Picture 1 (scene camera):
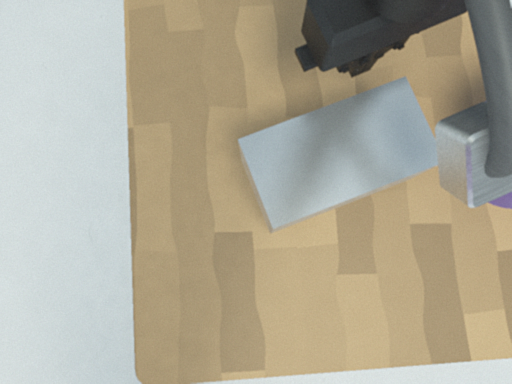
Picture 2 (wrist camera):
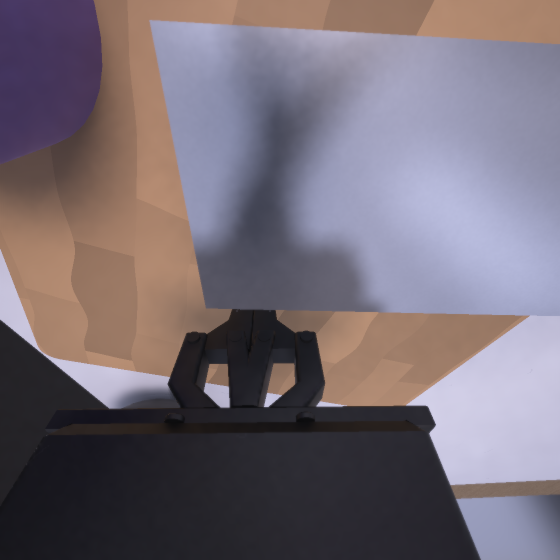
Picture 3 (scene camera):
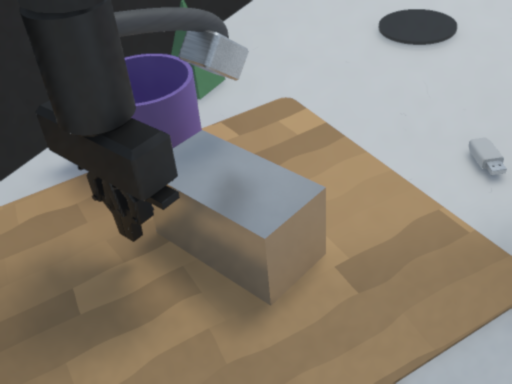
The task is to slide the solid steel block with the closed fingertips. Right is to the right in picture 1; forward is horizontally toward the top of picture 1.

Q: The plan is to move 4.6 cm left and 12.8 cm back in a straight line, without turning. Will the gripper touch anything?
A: Yes
